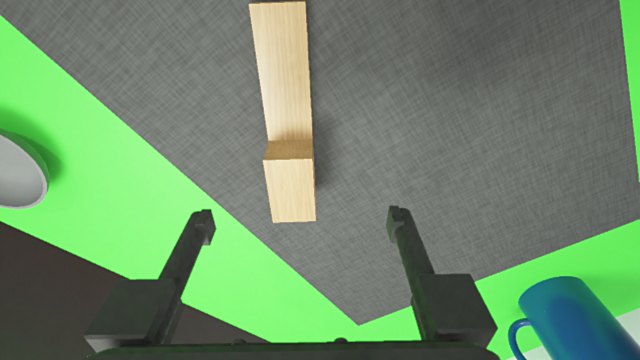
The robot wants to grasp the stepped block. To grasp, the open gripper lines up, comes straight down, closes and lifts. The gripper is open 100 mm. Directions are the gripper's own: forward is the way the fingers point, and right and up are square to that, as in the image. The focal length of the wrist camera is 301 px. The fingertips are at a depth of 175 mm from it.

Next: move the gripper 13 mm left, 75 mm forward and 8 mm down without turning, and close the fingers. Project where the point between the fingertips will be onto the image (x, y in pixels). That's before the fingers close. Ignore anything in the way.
(288, 163)

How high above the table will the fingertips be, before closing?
40 mm

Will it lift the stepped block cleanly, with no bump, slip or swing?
Yes

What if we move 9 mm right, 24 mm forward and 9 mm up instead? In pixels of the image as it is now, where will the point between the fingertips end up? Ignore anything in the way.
(315, 180)

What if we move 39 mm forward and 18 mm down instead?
(304, 200)

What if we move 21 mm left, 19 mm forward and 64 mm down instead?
(277, 265)

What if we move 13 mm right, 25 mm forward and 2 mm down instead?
(322, 194)

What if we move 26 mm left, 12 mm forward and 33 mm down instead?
(265, 243)

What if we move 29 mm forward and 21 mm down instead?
(303, 212)

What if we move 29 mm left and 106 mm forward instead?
(271, 136)

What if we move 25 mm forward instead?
(302, 191)
